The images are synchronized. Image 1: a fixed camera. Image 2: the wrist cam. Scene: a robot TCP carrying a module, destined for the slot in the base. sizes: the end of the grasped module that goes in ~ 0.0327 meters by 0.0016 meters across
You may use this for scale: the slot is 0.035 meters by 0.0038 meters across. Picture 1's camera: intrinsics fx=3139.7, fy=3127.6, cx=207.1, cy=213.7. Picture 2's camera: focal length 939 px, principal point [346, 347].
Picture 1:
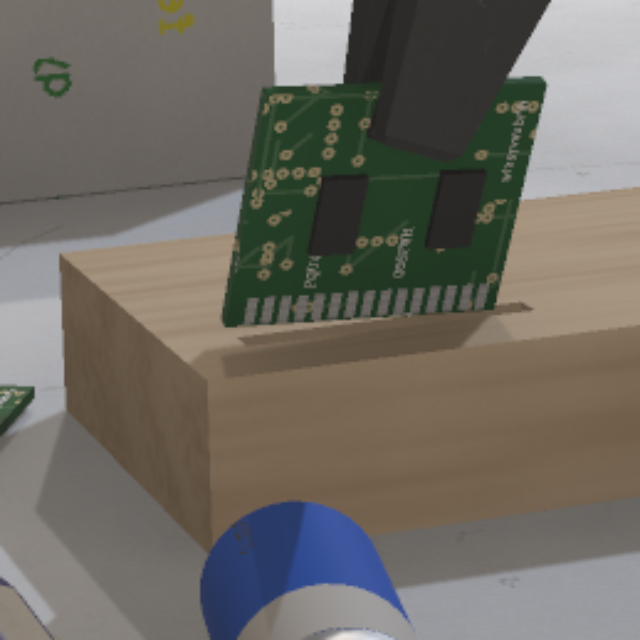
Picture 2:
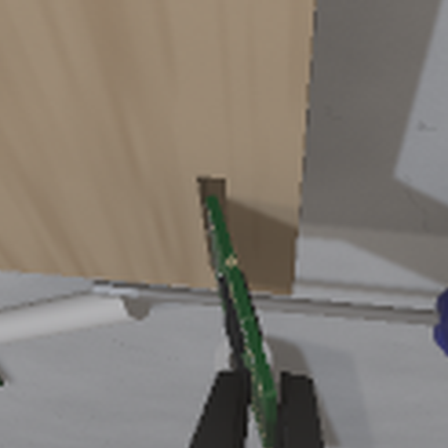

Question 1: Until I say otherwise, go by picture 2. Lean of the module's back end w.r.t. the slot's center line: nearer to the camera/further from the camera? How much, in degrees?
6 degrees nearer
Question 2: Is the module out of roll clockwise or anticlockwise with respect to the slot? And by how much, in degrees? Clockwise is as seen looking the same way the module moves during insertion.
0 degrees
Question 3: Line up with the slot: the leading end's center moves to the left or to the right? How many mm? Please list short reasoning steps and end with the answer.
Leading end at [216, 247], slot at [217, 230]
Gap along the axis ≈ 1.3 mm
Pushed straight in, it lands at [217, 239]
Its miss has a component of 1.2 px to the right
Scale that way ≈ 6.54 px/mm
Offset = 1.2 / 6.54 = 0.2 mm
=> 0.2 mm left
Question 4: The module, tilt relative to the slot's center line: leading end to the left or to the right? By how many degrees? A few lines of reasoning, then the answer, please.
Leading end at [216, 247]
30 mm back along its center line: [269, 425]
If it were straight, that would be at [195, 436]
The difference has a component of 72.4 px to the right
At about 6.88 px/mm, that's 72.4 / 6.88 = 10.5 mm
Its back end leans asin(10.5 / 30) = 20° that way, so its leading end points to the left
=> 20 degrees left
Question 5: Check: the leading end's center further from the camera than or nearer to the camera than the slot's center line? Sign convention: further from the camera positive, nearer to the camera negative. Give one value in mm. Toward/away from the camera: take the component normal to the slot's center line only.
3.4
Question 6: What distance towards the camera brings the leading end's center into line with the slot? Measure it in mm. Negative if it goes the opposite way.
3.4
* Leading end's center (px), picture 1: [359, 315]
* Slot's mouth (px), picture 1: [387, 323]
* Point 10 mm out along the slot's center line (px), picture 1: [385, 239]
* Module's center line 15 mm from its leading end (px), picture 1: [381, 206]
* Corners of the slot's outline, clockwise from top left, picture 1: [236, 337], [521, 301], [535, 310], [247, 346]
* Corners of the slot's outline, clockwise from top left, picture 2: [196, 176], [224, 178], [233, 273], [211, 271]
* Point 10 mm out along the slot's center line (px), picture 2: [210, 291]
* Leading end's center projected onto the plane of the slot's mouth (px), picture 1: [359, 326]
